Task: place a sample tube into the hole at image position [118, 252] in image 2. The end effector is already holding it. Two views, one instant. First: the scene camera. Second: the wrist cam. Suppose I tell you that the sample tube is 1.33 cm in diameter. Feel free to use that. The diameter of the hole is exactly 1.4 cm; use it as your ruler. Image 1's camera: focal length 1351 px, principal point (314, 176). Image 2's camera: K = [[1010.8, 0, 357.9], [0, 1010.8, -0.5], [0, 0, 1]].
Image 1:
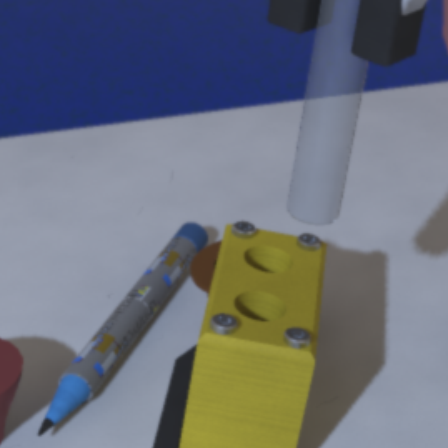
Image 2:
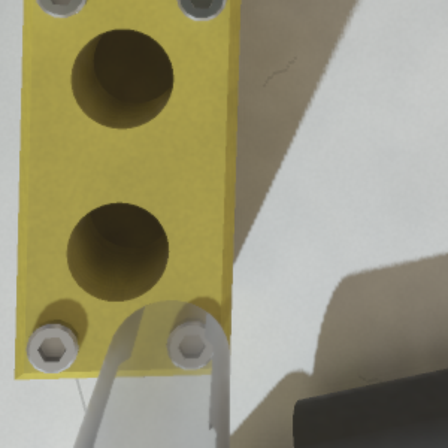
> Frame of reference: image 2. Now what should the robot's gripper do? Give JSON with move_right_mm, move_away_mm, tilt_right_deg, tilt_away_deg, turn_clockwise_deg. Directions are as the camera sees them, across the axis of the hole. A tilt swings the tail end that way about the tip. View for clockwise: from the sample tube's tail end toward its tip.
{"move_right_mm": -8.7, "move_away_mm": -1.5, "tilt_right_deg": 2, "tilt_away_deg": 1, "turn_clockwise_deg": 0}
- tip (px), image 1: (312, 213)
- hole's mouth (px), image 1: (260, 305)
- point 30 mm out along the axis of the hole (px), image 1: (279, 207)
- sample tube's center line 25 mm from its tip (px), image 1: (328, 123)
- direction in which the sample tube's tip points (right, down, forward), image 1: [-0.16, 0.89, 0.43]
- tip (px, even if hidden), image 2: (169, 358)
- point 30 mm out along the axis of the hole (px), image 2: (94, 327)
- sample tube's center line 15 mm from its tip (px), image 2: (159, 413)
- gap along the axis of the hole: 31.5 mm
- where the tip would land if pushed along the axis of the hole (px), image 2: (178, 272)
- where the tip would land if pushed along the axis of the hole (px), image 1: (290, 318)
